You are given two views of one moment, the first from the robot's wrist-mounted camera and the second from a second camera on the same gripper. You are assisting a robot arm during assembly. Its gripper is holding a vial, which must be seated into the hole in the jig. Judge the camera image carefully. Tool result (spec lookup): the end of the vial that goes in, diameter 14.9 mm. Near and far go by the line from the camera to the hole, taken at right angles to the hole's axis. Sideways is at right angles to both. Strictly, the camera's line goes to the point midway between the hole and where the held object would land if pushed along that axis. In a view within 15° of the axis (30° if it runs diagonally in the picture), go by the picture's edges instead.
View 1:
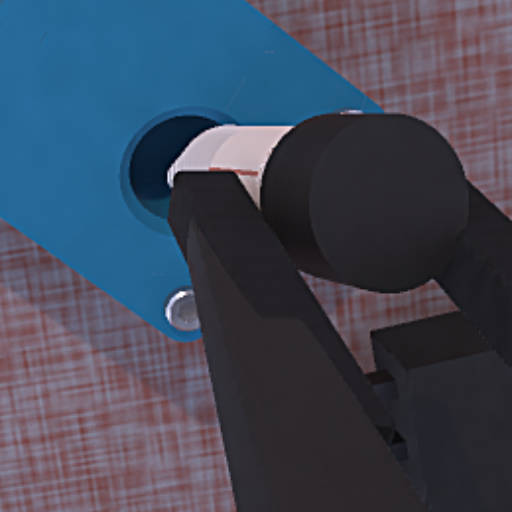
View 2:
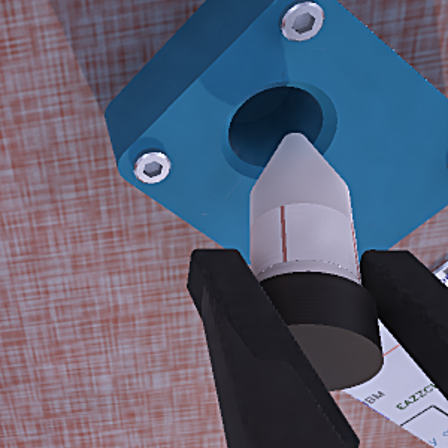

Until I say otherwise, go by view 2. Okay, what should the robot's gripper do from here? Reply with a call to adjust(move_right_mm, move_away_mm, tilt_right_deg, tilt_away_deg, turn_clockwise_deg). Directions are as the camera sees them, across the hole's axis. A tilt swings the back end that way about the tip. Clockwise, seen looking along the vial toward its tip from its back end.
adjust(-1.5, -1.5, 19, -5, 0)

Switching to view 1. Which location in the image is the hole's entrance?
(188, 173)

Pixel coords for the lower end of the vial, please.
(179, 177)

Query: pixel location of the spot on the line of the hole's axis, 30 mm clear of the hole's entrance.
(263, 257)

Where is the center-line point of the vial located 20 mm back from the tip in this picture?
(257, 186)

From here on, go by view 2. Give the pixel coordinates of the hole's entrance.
(278, 132)

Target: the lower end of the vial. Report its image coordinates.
(294, 140)

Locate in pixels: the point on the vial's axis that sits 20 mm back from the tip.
(300, 228)

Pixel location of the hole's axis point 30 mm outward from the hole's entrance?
(343, 233)

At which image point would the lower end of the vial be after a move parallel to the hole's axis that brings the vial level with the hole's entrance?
(289, 133)

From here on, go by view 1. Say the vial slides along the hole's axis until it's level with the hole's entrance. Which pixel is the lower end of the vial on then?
(174, 171)
